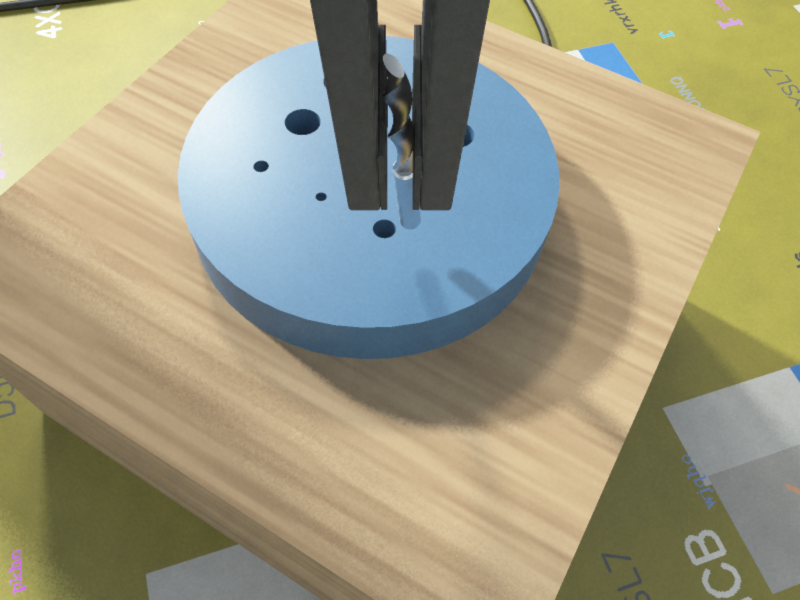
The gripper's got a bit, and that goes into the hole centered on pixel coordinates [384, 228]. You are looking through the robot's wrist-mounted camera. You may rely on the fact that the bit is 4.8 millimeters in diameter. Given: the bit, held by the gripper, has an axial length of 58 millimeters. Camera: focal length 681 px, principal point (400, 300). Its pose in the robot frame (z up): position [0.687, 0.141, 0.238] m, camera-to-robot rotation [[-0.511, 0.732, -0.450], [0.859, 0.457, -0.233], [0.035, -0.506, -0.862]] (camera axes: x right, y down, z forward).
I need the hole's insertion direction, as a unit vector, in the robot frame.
[0.00, 0.00, -1.00]
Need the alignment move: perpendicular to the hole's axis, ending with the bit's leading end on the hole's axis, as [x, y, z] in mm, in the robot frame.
[-0.1, -6.9, 0.0]
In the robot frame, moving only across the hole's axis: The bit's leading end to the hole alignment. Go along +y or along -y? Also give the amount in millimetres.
6.9 mm -y
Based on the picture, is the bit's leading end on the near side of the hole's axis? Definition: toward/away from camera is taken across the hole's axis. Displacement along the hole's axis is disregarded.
Yes
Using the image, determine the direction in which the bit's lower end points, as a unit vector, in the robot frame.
[-0.26, -0.05, -0.96]
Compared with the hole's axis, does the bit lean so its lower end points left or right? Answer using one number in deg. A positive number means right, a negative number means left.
+5
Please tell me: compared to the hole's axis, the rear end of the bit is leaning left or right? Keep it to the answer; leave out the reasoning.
Left
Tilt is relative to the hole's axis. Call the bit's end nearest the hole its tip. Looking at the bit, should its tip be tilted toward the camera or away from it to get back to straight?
toward
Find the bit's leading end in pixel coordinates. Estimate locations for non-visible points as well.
(410, 220)
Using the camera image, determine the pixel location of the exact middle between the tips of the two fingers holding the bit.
(400, 151)
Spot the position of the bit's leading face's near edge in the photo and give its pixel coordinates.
(410, 228)
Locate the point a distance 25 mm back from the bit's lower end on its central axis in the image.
(405, 170)
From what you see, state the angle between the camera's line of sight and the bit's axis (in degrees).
23
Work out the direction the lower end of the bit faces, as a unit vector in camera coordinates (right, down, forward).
[0.06, 0.28, 0.96]
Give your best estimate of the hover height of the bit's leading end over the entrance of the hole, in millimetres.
8.3
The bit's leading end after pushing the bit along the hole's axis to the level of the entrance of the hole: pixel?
(408, 241)
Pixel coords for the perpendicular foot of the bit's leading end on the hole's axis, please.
(384, 207)
